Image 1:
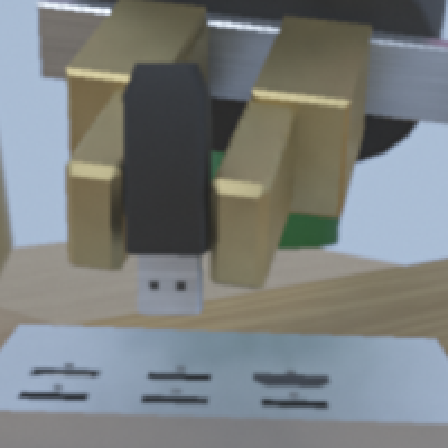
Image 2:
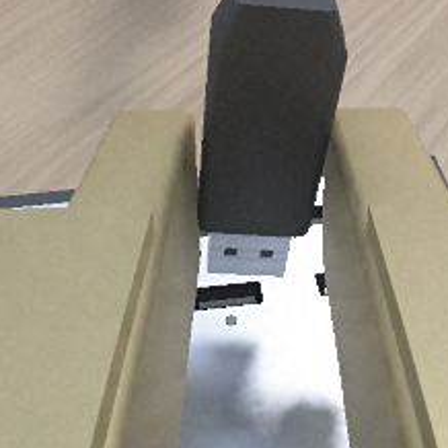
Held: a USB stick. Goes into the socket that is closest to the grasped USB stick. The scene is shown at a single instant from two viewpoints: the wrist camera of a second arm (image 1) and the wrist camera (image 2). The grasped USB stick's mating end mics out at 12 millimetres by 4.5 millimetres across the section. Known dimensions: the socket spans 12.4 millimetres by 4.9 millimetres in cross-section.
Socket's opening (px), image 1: [179, 376]
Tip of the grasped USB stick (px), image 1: [170, 312]
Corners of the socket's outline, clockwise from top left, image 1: [148, 372], [211, 374], [210, 381], [146, 378]
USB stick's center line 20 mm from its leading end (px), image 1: [169, 211]
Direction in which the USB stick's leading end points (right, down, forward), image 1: [0.00, 1.00, 0.10]
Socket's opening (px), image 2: [226, 295]
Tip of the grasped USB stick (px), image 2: [245, 264]
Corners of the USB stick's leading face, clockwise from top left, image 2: [207, 251], [283, 255], [284, 278], [206, 274]
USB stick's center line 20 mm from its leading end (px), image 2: [258, 173]
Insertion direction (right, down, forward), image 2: [-0.05, 0.68, 0.74]
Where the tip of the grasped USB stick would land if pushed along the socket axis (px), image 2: [243, 308]
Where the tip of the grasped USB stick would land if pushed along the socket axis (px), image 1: [168, 372]
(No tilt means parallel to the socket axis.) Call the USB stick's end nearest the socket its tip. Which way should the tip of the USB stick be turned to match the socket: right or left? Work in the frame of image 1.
Left
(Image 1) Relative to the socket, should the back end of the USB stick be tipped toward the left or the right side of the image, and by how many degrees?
Toward the right side, 3 degrees
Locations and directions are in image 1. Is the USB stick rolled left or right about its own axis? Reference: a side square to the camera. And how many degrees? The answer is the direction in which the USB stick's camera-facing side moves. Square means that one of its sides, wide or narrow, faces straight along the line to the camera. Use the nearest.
13° left
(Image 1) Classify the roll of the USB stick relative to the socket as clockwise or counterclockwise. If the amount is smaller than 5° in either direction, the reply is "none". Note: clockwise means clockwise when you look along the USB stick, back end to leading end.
Clockwise
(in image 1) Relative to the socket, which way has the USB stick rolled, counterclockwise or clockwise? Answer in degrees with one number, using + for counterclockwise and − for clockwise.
-9
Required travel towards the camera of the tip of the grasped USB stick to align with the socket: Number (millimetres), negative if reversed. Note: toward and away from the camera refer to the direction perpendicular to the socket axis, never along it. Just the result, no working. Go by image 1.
3.2
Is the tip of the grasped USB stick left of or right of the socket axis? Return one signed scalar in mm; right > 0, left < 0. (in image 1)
-2.2
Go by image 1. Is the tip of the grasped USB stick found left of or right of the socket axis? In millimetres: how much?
2.2 mm left
